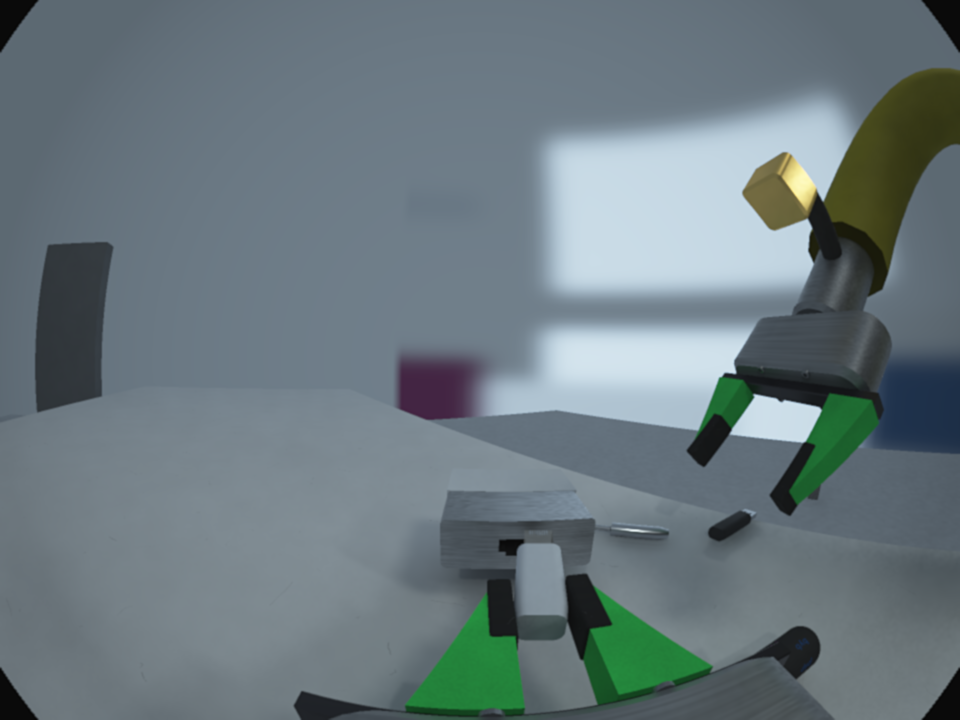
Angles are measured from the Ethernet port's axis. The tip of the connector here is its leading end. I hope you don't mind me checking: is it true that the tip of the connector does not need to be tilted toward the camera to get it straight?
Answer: Yes
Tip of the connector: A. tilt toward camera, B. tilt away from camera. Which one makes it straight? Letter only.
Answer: B
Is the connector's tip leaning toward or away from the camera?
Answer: It's leaning toward the camera.
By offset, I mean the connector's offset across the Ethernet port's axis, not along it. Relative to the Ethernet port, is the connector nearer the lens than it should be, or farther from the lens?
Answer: Nearer
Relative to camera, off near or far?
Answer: Near
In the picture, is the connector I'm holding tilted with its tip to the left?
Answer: No
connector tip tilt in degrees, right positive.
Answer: 8
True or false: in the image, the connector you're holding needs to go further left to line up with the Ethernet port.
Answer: True
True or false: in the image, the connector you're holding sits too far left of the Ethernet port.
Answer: False
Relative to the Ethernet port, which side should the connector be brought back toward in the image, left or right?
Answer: Left
